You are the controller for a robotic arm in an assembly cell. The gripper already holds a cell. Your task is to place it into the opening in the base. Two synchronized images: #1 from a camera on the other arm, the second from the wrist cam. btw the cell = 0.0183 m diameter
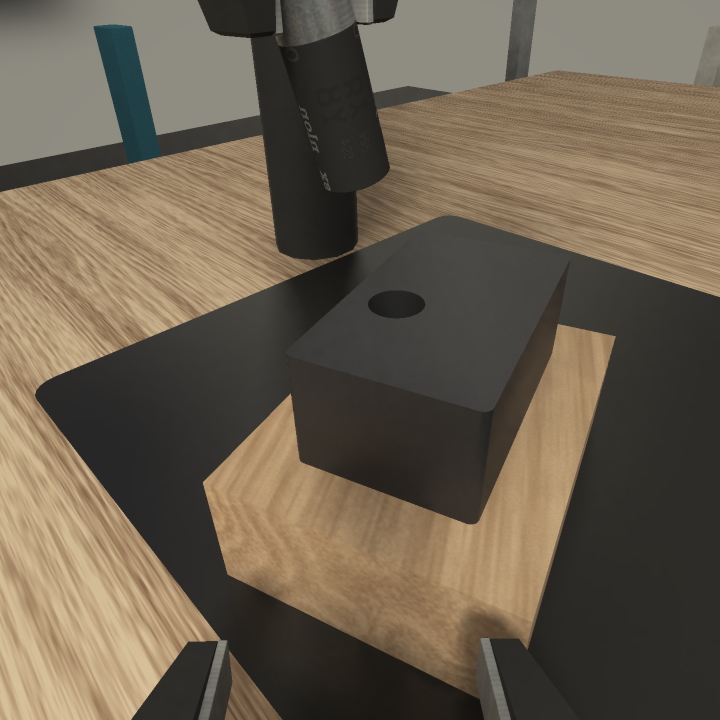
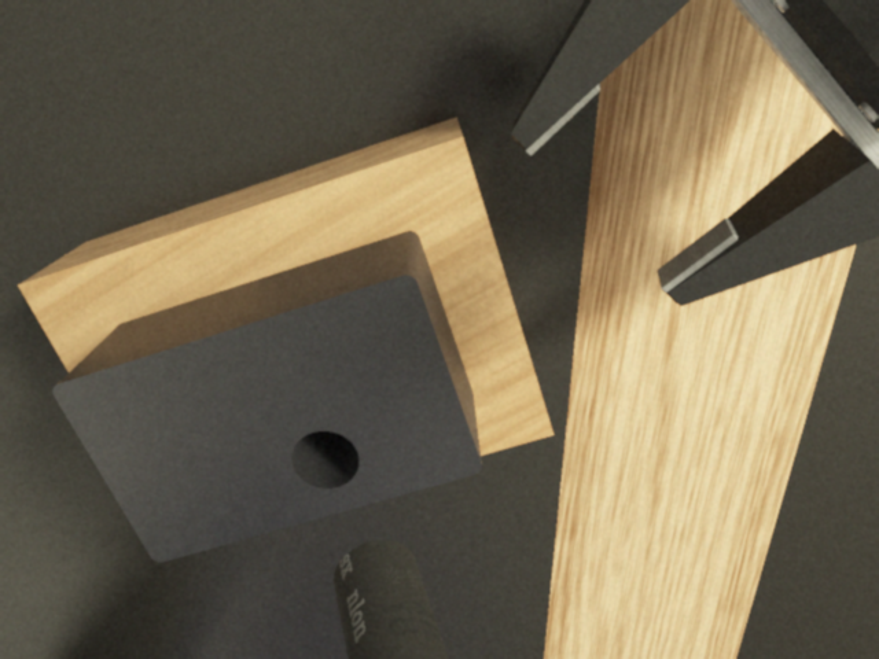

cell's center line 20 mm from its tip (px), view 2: (394, 644)
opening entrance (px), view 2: (325, 460)
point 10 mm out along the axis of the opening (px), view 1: (396, 276)
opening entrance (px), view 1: (396, 303)
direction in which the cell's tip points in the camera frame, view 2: [-0.26, -0.42, 0.87]
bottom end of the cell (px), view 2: (374, 571)
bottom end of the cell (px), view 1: (356, 176)
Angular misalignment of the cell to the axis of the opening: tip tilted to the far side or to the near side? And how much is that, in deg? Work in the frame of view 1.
far side, 8.2°
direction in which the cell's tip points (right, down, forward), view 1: [0.25, 0.71, 0.66]
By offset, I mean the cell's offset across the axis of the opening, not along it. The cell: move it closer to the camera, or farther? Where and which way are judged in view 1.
Farther
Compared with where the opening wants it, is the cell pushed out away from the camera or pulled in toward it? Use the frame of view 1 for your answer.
Pulled in
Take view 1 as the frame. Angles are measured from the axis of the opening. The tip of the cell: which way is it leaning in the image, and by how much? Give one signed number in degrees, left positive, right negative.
-12.6°
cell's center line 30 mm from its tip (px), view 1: (323, 55)
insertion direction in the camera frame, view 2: [-0.01, -0.39, 0.92]
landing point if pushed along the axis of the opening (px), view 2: (386, 457)
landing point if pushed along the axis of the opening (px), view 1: (361, 324)
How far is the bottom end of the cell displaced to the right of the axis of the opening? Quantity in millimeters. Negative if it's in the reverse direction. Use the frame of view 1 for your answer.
-11
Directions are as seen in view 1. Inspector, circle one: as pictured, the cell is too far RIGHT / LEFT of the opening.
Left
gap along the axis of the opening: 46 mm
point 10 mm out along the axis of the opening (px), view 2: (320, 481)
